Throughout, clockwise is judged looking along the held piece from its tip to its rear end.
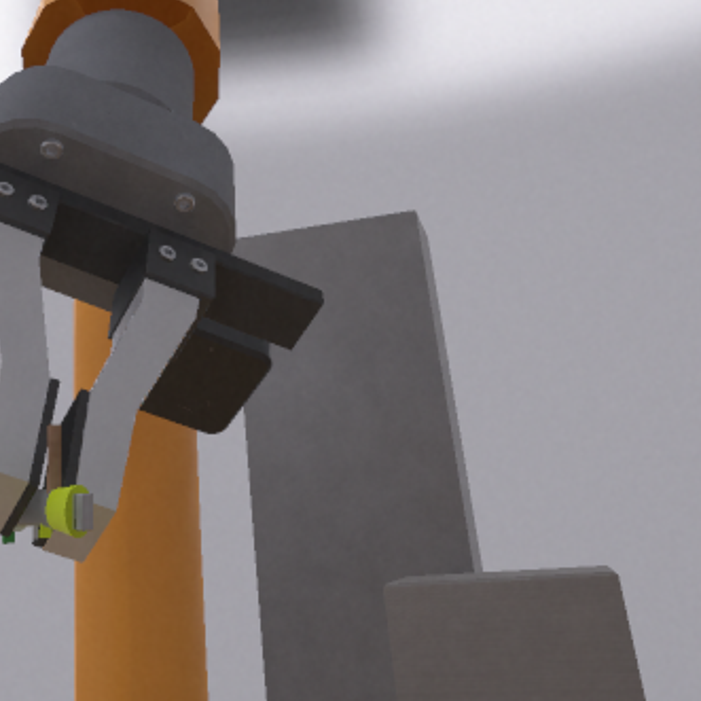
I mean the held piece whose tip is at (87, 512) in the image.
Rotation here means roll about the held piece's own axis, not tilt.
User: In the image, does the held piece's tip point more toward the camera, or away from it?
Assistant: toward
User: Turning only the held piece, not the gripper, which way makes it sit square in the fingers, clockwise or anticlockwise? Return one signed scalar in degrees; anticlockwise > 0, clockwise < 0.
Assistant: -19
